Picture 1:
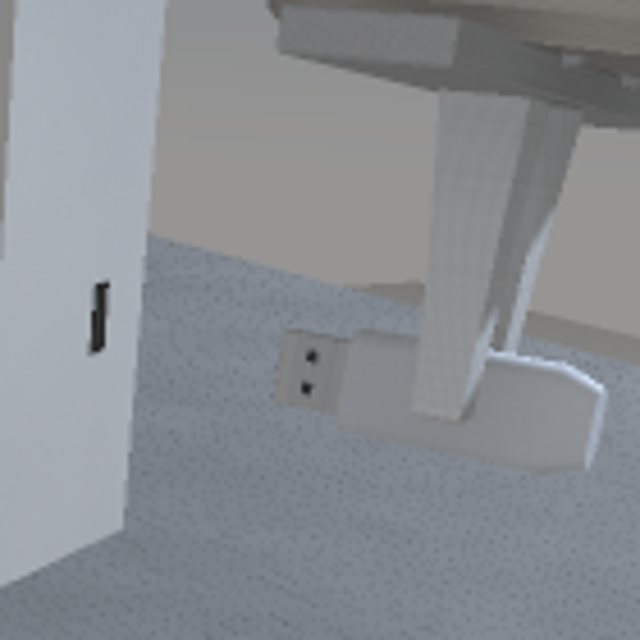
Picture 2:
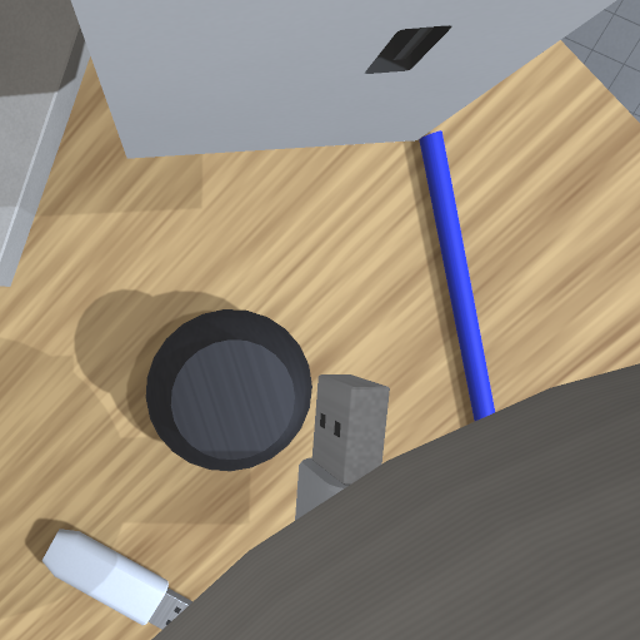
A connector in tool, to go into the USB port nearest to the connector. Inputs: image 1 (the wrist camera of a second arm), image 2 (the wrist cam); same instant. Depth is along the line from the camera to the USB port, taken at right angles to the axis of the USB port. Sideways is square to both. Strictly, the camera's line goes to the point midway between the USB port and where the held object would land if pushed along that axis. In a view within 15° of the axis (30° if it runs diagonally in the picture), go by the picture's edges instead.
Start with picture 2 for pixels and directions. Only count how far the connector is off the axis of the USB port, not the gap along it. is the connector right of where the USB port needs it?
no
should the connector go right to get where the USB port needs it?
yes
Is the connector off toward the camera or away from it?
away
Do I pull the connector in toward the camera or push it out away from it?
Pull it in toward the camera, 1.3 mm.
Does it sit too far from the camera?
Yes.
